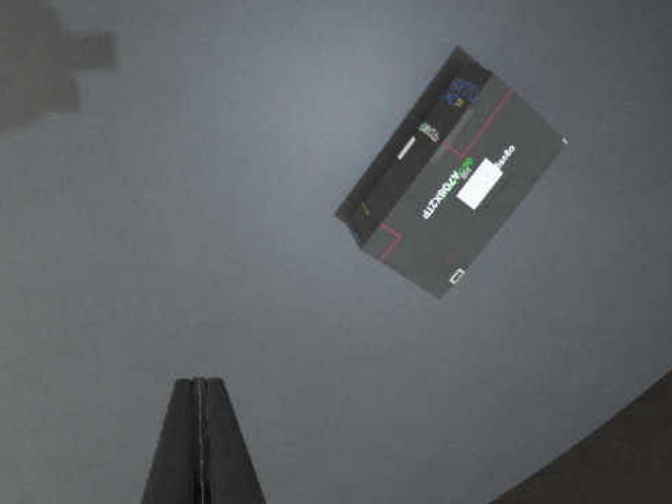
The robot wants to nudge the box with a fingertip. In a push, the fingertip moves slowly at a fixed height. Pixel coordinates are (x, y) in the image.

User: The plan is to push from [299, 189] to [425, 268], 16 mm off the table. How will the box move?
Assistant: It slides, and turns counterclockwise by about 40° (seen from above).
